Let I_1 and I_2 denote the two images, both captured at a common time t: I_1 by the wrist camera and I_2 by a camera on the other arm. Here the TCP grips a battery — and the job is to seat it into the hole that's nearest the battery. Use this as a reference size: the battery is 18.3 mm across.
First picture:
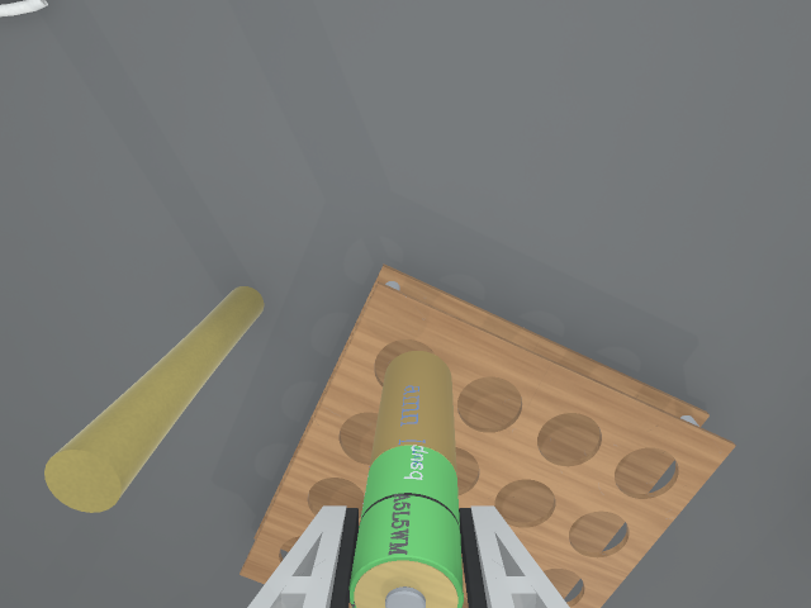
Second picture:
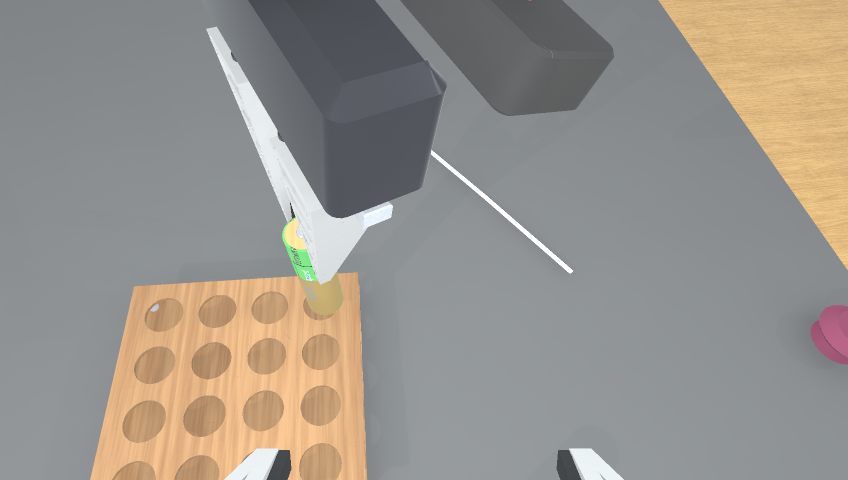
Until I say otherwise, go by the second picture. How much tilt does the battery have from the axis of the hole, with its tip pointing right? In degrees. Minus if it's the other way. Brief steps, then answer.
Tip at (325, 299)
10 mm back along its center line: (323, 290)
If it were straight, that would be at (323, 290)
The difference has a component of 0.7 px left
At about 2.02 px/mm, that's 0.7 / 2.02 = 0.3 mm
Its rear end leans asin(0.3 / 10) = 2° that way, so its tip points right
Answer: +2
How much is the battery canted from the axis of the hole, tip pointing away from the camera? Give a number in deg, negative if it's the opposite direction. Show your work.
If it were straight, the battery would be seen about 27° from end-on
It's seen about 27° from end-on
Its rear end leans 27 - 27 = 0°
Answer: 0
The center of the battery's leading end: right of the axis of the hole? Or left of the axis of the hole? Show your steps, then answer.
Tip at (325, 299), hole at (321, 303)
Gap along the axis ≈ 9.7 mm
Pushed straight in, it lands at (327, 307)
Its miss has a component of 5.6 px right
Scale that way ≈ 1.9 px/mm
Offset = 5.6 / 1.9 = 2.9 mm
Answer: Right
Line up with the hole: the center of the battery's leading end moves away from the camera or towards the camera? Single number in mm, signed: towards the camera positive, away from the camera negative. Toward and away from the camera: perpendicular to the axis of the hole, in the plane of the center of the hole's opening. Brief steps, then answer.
The second picture: tip at (325, 299), hole at (321, 303)
The first picture: tip at (418, 379), hole at (407, 369)
Let g be the gap along the axis, d the offset away from the second picture's camera, and s the offset to the right in the second picture
s ≈ 2.9 mm
In the second picture it looks 1.7 mm out along the axis: 0.45 g + 0.89 d - 0.01 s = 1.7
In the first picture it looks 2.5 mm out along the axis: 0.48 g - 0.11 d - 0.87 s = 2.5
Solving: g = 9.8 mm, d = -3.0 mm
Answer: -3.0
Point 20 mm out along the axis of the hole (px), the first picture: (403, 407)
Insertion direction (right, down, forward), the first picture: [0.05, -0.34, 0.94]
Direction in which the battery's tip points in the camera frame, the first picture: [0.05, -0.37, 0.93]
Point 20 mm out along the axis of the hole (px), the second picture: (316, 286)
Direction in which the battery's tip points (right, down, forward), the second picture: [-0.03, 0.53, 0.85]
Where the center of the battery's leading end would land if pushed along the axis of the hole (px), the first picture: (419, 362)
